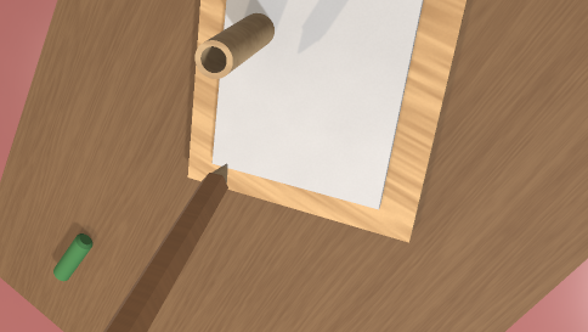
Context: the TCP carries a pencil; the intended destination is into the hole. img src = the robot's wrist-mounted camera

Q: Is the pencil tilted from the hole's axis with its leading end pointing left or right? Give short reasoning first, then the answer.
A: Leading end at (226, 164)
50 mm back along its center line: (184, 234)
If it were straight, that would be at (165, 229)
The difference has a component of 18.8 px right
At about 3.17 px/mm, that's 18.8 / 3.17 = 5.9 mm
Its rear end leans asin(5.9 / 50) = 7° that way, so its leading end points left
So: Left
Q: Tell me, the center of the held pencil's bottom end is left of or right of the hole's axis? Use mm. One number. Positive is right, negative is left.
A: +9.9
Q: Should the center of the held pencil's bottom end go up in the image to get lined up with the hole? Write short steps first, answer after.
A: Leading end at (226, 164), hole at (213, 59)
Gap along the axis ≈ 3.3 mm
Pushed straight in, it lands at (230, 161)
Its miss has a component of 96.0 px down in the image
Scale that way ≈ 2.53 px/mm
Offset = 96.0 / 2.53 = 37.9 mm
So: Yes
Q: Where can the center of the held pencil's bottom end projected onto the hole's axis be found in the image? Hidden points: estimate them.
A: (209, 62)
